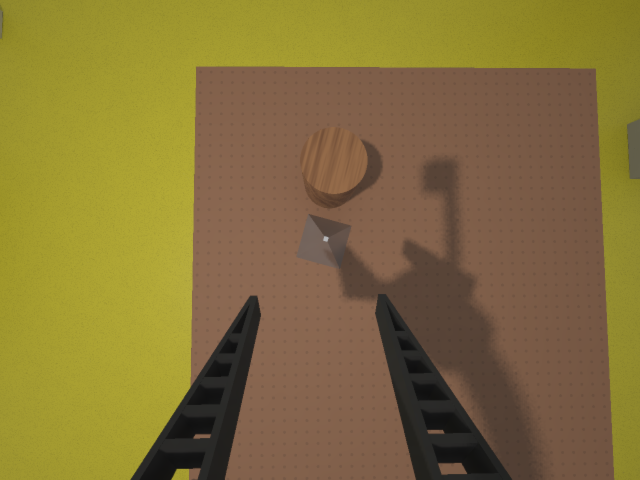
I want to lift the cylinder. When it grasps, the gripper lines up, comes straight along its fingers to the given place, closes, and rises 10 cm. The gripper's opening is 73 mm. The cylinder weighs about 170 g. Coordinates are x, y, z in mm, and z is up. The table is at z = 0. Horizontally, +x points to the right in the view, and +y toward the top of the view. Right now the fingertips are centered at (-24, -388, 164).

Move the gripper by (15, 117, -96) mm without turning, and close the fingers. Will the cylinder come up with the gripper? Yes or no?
Yes

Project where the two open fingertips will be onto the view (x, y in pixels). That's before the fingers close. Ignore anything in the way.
(296, 169) and (367, 168)

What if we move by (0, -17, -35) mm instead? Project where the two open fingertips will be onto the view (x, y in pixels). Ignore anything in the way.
(269, 318) and (365, 317)

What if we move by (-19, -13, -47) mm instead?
(248, 309) and (339, 308)

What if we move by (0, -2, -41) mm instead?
(271, 297) and (364, 295)

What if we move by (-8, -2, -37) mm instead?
(259, 297) and (354, 295)
